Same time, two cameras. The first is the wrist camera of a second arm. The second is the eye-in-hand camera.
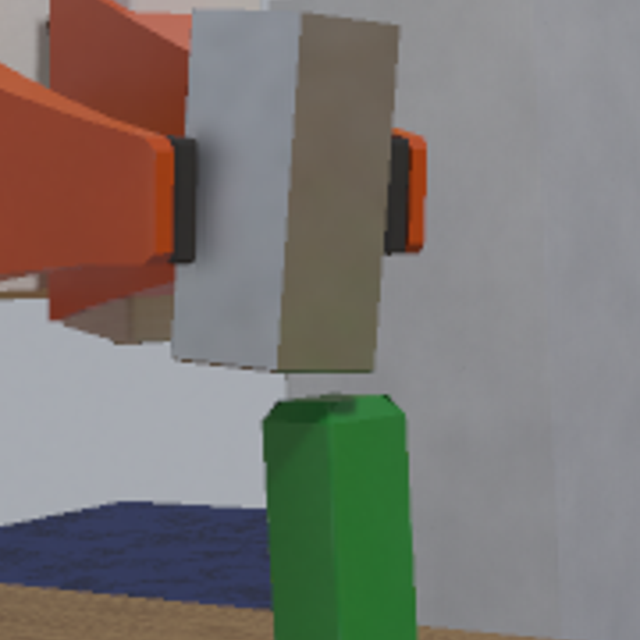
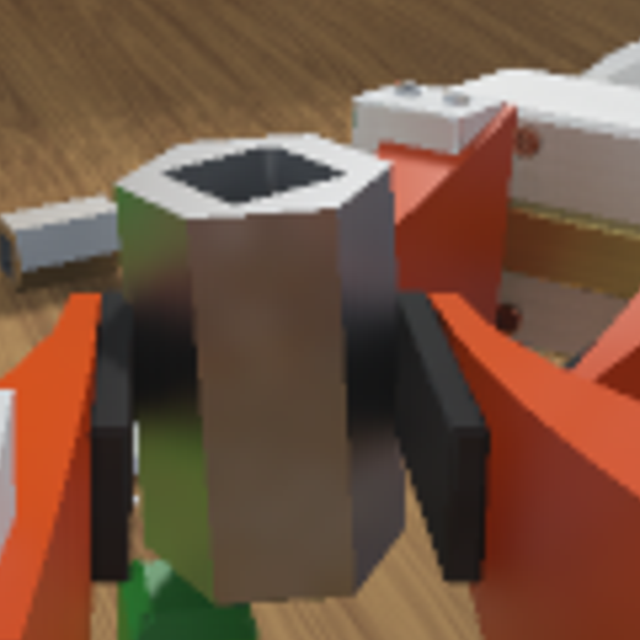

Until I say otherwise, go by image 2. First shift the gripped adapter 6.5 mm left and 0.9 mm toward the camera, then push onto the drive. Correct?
Not yet. Swing the gripped adapter's top 6° right and 5° toward the camera, pivoting on its leading end. Twist it 22° clockwise, as seen from its top. Then make that move, and push it straight on.
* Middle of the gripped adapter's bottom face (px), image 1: x=270, y=361
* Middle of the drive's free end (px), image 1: x=332, y=397
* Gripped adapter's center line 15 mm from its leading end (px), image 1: x=282, y=187
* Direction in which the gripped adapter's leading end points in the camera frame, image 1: [-0.07, 0.99, 0.11]
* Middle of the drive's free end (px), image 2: x=187, y=583
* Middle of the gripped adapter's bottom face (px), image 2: x=275, y=539
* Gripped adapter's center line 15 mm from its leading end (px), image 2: x=264, y=356
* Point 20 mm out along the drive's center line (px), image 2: x=194, y=351
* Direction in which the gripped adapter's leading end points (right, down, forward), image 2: [0.07, 0.96, 0.25]
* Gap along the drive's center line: 3.8 mm
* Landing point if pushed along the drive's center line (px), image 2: x=273, y=581
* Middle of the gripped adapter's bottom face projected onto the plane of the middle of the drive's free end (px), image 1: x=272, y=405
